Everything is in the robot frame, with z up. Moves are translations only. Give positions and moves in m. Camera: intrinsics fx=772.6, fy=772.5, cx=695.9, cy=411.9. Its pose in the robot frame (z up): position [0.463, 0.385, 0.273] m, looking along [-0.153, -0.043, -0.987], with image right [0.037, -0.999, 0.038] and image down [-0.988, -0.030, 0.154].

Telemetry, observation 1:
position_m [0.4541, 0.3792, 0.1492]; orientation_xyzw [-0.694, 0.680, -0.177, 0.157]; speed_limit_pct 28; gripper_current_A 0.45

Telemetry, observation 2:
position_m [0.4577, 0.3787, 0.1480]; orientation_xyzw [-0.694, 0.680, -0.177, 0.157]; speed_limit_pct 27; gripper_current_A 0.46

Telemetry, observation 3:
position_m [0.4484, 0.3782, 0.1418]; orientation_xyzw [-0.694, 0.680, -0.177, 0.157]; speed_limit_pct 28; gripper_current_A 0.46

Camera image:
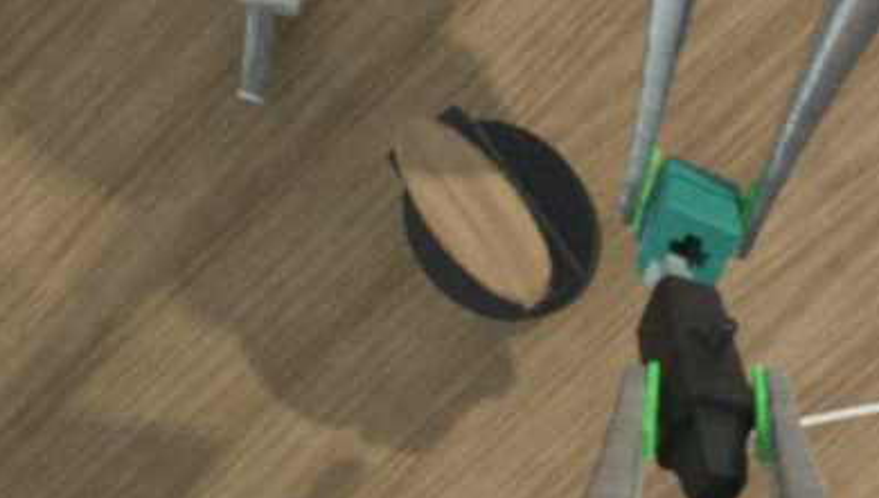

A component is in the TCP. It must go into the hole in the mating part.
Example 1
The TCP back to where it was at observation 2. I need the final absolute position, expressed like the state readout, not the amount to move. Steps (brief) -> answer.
Now at [0.4484, 0.3782, 0.1418]
Move by [0.0093, 0.0005, 0.0062]
x: 0.4484 + 0.0093 = 0.4577
y: 0.3782 + 0.0005 = 0.3787
z: 0.1418 + 0.0062 = 0.1480
Answer: [0.4577, 0.3787, 0.1480]
